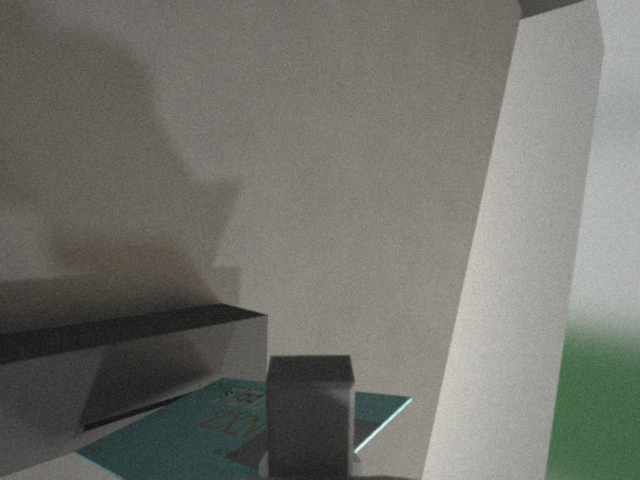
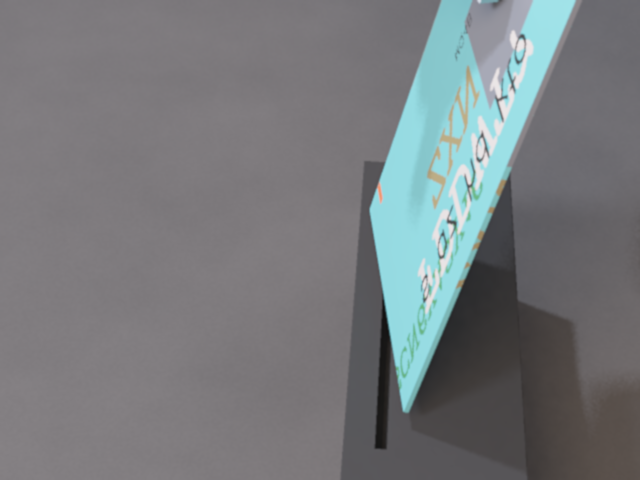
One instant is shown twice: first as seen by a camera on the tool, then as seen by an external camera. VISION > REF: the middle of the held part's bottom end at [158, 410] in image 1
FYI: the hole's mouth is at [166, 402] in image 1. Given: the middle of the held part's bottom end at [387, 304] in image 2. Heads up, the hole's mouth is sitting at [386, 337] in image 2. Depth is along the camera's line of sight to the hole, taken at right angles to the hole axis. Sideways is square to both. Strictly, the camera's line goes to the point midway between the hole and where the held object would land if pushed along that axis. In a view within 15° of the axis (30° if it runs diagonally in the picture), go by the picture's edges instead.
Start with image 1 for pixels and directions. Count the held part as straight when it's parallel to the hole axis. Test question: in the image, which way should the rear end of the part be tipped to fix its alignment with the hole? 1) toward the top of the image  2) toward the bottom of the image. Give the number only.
2

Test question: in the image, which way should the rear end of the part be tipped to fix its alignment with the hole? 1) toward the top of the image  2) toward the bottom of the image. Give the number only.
2

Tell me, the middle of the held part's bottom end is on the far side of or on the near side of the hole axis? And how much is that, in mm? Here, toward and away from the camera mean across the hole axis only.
Near side, 3.6 mm

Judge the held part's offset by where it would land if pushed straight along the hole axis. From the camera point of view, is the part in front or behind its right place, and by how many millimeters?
In front, 3.6 mm

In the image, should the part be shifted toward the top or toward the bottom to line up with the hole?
Toward the top

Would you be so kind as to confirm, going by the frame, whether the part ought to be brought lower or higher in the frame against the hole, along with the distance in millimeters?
Higher, 3.5 mm

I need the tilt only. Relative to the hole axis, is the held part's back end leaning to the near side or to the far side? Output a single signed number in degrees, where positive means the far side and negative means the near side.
-8

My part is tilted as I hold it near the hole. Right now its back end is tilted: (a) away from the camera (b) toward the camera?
b

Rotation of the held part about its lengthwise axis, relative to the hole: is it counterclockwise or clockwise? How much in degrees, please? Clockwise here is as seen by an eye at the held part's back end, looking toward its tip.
Counterclockwise, 9°

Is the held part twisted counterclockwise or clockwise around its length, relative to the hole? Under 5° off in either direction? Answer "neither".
Counterclockwise
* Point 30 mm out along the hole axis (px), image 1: [213, 431]
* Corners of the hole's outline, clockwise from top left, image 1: [84, 425], [229, 379], [229, 385], [84, 431]
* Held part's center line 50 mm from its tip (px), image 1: [245, 431]
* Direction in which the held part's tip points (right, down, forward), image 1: [-0.73, 0.16, 0.66]
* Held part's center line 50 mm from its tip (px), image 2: [466, 92]
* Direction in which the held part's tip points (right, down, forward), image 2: [-0.23, 0.73, 0.64]
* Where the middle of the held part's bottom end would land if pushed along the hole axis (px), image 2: [386, 318]
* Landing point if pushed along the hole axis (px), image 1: [153, 407]

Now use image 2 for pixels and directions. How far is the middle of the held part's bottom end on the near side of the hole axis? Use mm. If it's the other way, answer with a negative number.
-5.0
